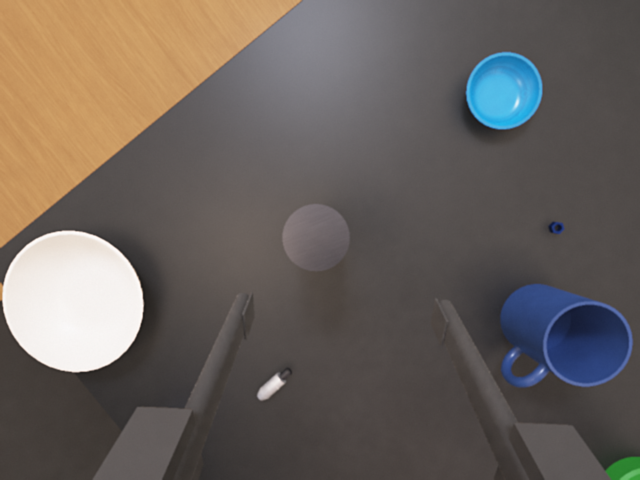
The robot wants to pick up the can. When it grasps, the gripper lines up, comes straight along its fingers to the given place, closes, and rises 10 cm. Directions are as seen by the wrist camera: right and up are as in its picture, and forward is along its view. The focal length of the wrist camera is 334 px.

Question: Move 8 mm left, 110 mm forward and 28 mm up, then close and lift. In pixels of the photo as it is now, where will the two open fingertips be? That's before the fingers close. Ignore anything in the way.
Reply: [269, 247] and [380, 251]

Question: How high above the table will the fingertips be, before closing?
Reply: 105 mm

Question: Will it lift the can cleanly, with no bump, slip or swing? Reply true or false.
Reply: true

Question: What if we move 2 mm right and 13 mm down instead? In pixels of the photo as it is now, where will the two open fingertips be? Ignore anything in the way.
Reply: [258, 328] and [437, 335]

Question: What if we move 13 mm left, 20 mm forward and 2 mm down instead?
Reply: [238, 301] and [399, 307]

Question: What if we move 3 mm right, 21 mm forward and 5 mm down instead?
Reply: [265, 306] and [426, 311]

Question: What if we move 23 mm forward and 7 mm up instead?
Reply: [261, 286] and [419, 291]
